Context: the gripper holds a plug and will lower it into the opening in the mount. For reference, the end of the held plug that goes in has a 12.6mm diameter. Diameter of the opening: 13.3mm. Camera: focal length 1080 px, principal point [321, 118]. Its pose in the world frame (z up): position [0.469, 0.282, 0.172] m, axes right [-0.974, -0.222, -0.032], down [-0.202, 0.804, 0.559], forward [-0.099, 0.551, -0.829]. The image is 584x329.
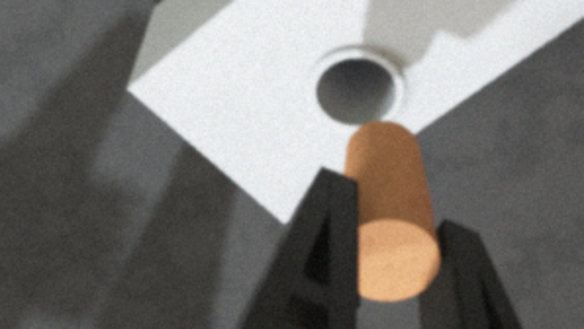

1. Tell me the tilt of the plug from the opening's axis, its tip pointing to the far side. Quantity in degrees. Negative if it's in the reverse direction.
2
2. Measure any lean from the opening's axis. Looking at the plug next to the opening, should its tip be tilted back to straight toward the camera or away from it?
Its tip should be tilted back toward the camera.
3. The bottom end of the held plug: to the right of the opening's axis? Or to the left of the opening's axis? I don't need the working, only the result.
right
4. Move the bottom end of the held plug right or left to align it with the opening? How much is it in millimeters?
left, 4 mm
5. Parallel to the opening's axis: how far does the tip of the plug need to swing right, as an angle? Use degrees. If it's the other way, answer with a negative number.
1
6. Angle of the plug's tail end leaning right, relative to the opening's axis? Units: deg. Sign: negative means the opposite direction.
1
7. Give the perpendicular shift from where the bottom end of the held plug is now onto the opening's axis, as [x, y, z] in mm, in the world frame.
[3.7, 1.7, 0.0]
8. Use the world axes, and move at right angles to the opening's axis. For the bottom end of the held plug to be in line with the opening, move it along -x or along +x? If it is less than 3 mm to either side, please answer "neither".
+x
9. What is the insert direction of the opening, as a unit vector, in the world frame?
[0.00, 0.00, -1.00]
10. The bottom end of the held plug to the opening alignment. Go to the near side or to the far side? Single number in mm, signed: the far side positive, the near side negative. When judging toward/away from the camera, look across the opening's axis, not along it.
1
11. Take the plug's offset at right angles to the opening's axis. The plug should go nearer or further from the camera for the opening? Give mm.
Further, 1 mm.
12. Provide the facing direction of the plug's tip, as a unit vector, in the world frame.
[0.00, 0.04, -1.00]
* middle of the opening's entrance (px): [356, 92]
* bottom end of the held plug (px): [382, 151]
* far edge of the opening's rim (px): [356, 126]
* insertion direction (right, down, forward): [0.03, -0.56, 0.83]
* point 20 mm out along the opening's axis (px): [355, 165]
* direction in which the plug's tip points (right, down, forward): [0.02, -0.52, 0.85]
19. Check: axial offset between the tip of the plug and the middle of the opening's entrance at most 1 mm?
no
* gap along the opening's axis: 17 mm
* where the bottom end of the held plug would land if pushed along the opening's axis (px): [380, 89]
